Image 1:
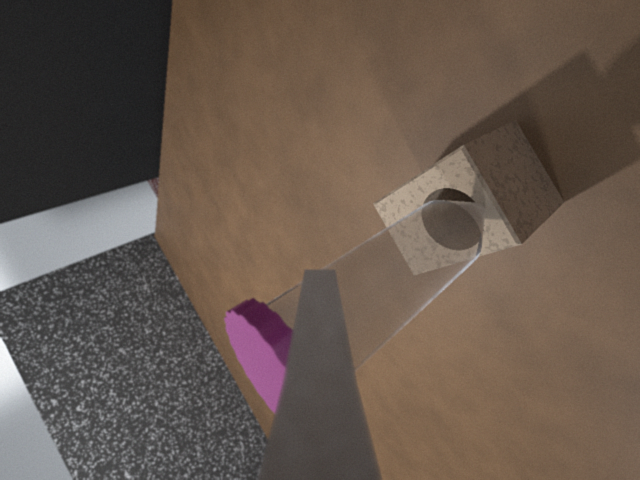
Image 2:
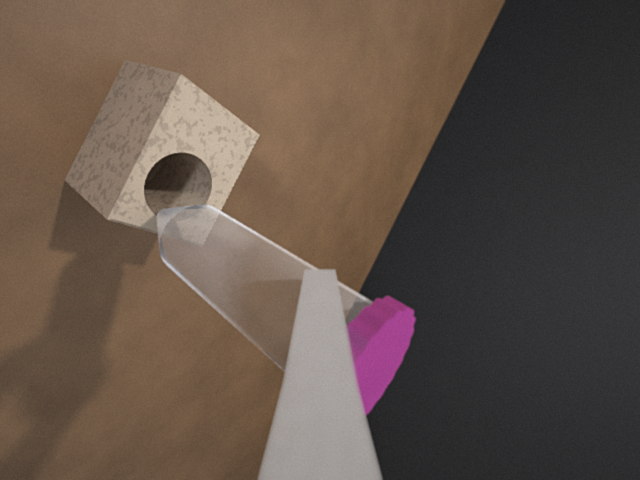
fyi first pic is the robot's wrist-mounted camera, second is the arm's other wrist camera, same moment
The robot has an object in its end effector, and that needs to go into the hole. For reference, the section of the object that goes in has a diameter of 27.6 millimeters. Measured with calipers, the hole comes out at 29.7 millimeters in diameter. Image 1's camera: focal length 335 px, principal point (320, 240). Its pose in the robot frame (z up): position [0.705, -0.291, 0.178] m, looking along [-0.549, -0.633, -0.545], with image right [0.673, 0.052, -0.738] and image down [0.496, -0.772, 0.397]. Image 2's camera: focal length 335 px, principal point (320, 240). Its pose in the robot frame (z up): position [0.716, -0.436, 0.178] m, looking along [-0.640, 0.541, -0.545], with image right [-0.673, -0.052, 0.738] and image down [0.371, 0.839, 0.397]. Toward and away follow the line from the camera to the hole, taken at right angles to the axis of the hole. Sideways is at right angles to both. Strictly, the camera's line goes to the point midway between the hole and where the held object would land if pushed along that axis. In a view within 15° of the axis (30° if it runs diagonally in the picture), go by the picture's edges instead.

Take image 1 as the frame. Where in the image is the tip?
(477, 210)
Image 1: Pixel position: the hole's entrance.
(450, 220)
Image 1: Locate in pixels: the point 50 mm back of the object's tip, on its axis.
(404, 265)
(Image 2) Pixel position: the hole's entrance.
(180, 188)
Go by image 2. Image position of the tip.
(164, 216)
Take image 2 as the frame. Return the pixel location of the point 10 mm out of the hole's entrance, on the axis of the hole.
(193, 195)
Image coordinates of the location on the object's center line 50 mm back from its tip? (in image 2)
(236, 268)
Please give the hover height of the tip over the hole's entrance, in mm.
0.2 mm
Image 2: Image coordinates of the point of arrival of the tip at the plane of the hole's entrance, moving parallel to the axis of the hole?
(164, 216)
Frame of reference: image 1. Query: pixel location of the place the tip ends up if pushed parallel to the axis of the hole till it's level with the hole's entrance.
(477, 210)
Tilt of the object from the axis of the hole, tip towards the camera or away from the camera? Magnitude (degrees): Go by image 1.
towards, 1°
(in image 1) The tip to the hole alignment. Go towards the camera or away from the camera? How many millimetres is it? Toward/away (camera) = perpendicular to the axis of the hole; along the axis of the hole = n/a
away, 13.1 mm
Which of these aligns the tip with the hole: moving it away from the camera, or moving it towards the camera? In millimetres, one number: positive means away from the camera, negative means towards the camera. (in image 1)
13.1
